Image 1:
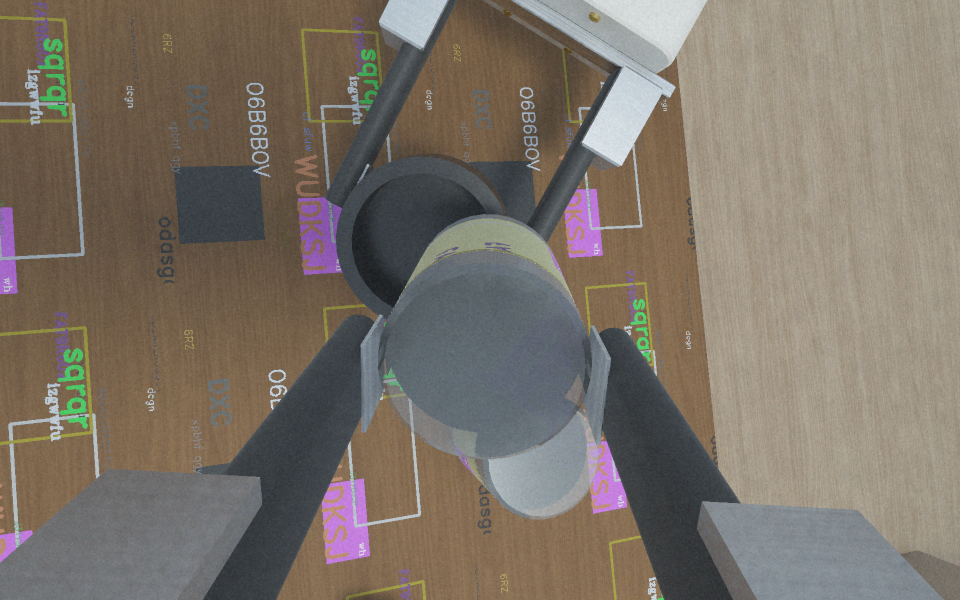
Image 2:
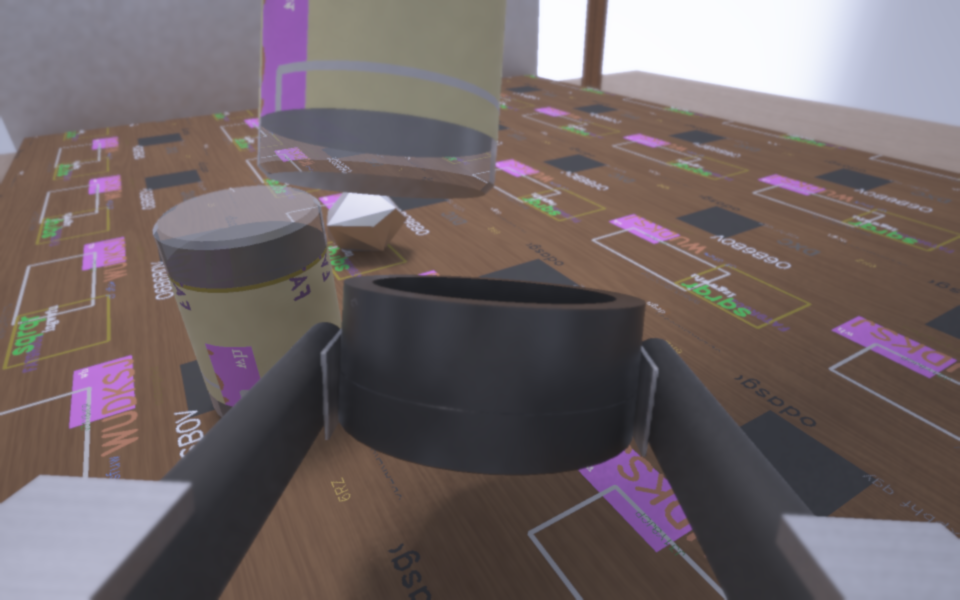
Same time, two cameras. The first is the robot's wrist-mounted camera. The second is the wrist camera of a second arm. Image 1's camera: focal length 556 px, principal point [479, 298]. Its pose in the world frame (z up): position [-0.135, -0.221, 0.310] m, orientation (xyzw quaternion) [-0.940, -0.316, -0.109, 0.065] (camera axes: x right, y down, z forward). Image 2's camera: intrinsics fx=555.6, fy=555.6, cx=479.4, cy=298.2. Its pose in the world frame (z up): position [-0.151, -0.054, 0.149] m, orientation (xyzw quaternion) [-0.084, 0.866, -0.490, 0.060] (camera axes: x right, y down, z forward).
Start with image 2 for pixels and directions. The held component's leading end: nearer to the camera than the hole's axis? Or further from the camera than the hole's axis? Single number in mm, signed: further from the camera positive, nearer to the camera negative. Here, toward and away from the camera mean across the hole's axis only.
-2.0
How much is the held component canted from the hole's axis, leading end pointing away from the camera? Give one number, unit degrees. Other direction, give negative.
-1
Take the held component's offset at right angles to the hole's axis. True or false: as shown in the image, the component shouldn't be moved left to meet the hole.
True
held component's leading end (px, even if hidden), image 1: [488, 284]
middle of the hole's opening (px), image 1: [423, 246]
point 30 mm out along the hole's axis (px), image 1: [413, 263]
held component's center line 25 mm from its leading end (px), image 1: [487, 304]
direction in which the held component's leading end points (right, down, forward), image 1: [0.03, -0.30, 0.95]
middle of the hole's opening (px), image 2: [494, 288]
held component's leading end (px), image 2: [380, 187]
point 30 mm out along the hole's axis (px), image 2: [502, 167]
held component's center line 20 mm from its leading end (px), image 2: [384, 101]
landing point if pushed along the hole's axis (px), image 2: [375, 281]
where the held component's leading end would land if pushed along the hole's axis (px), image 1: [488, 270]
